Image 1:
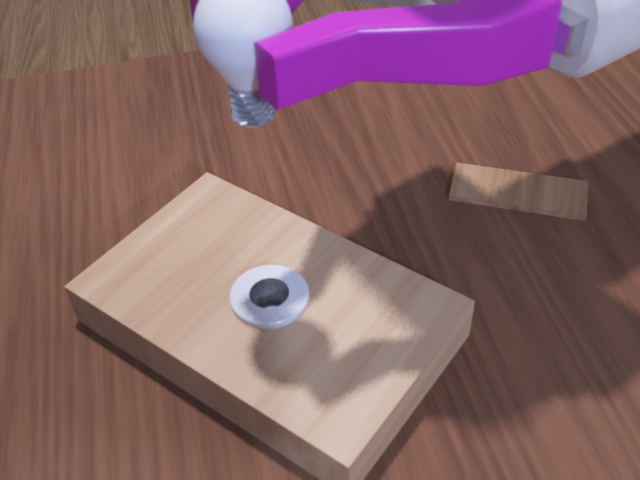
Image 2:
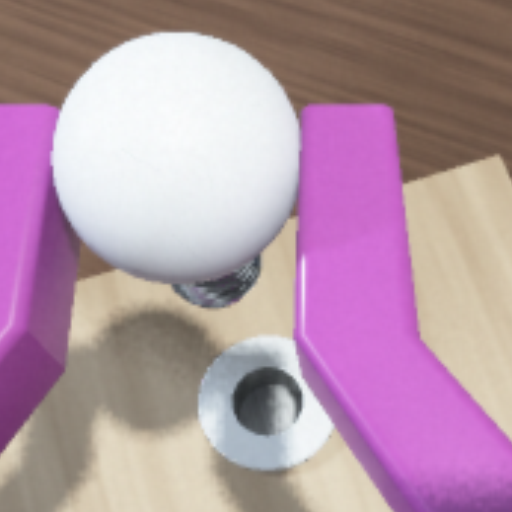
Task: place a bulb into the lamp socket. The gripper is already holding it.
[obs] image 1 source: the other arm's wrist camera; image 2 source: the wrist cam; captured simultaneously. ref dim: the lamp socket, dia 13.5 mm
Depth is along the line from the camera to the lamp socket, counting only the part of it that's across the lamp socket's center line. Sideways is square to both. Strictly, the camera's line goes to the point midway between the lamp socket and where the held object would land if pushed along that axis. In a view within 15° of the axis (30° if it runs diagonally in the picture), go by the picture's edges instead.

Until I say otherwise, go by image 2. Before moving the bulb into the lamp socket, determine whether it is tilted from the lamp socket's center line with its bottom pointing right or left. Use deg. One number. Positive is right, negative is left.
0

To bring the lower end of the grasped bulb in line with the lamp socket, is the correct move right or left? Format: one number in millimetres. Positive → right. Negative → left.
1

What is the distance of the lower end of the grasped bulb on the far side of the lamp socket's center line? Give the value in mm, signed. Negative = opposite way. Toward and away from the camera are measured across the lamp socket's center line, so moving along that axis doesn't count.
-2

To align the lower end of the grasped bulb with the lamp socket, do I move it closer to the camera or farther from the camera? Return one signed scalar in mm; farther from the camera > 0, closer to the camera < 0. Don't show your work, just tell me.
2
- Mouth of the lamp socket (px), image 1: [269, 292]
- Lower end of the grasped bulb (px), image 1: [253, 115]
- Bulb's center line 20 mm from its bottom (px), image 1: [246, 50]
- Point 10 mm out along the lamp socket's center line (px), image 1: [266, 272]
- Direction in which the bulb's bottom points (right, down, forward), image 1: [0.03, 0.71, 0.71]
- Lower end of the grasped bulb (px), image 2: [214, 265]
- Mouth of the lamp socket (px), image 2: [267, 401]
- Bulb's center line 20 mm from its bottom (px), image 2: [188, 189]
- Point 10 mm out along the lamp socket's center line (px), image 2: [262, 387]
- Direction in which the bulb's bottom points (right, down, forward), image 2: [0.00, 0.51, 0.86]
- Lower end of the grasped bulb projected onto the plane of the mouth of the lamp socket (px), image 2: [267, 411]
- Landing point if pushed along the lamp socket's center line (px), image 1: [274, 290]
